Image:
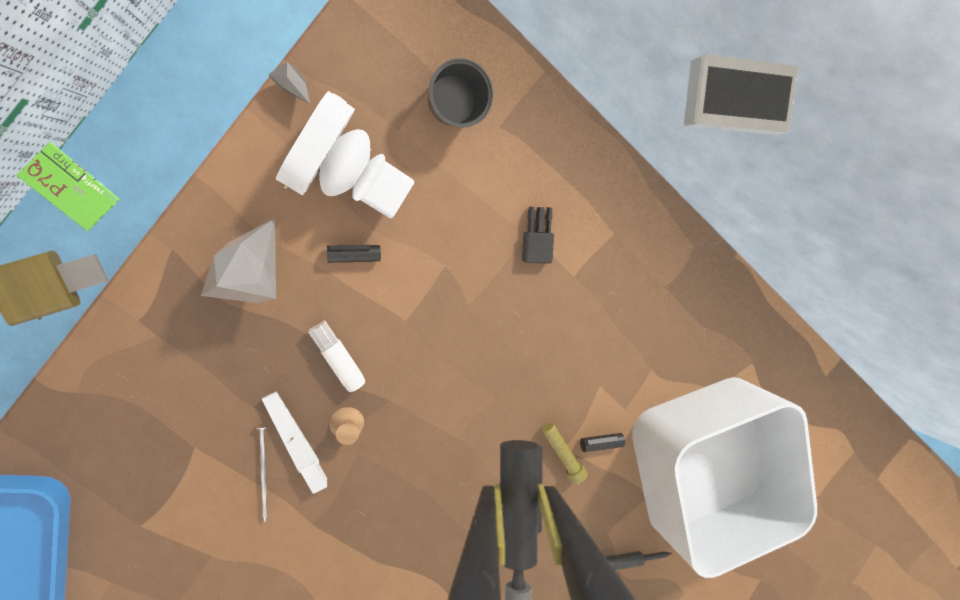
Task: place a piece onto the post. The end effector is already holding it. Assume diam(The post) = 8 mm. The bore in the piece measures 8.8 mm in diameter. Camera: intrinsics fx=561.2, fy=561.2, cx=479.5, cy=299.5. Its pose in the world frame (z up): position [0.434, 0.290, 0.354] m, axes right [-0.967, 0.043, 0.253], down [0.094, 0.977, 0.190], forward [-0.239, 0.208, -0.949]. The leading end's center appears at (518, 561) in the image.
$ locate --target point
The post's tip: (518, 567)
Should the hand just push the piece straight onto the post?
Yes. It's lined up and straight, so guide it straight on.
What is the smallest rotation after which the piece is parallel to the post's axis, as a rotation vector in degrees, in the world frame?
[0, 0, 0]
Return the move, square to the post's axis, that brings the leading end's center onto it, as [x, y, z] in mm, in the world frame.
[0.0, 0.0, 0.0]
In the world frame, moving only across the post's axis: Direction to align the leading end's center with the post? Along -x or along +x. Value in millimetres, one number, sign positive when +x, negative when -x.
0.0
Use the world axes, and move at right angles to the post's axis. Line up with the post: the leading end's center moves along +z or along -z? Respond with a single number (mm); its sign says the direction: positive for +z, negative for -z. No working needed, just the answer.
0.0
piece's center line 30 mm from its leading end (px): (519, 453)
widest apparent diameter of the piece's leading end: 38 px
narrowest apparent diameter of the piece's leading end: 18 px
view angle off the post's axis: 64.0 deg
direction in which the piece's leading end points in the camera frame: [-0.01, 1.00, 0.01]
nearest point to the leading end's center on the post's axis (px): (518, 561)
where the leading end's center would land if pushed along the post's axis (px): (518, 567)
